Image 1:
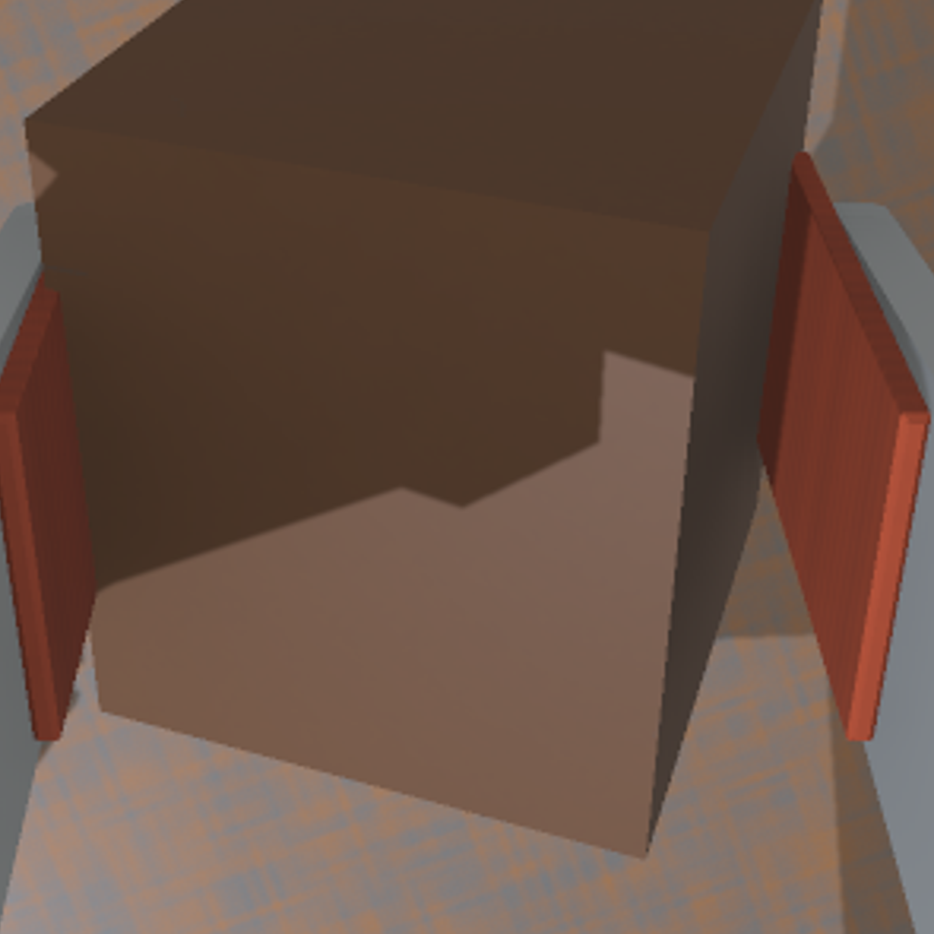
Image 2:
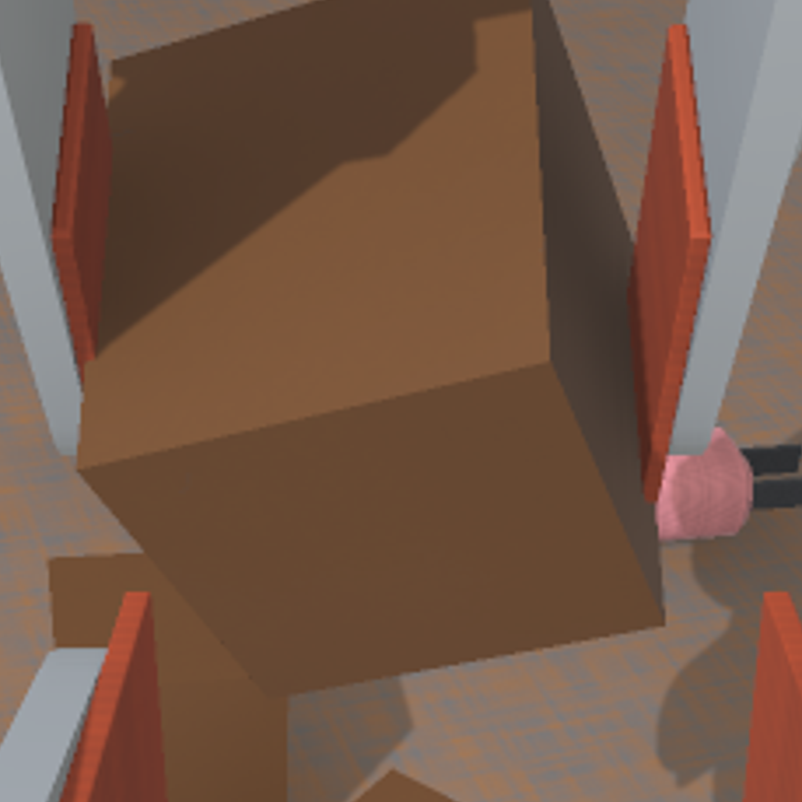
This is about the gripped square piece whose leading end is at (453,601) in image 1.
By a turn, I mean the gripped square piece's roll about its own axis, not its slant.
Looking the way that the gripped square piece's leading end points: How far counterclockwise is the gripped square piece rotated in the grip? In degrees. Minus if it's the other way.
-19.8

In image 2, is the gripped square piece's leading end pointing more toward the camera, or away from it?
Toward

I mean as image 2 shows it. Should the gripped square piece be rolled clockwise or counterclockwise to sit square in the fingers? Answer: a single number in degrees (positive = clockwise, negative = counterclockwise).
+19.8

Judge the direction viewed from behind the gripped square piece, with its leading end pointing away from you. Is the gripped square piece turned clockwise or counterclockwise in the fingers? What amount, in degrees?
Clockwise, 19.8 degrees
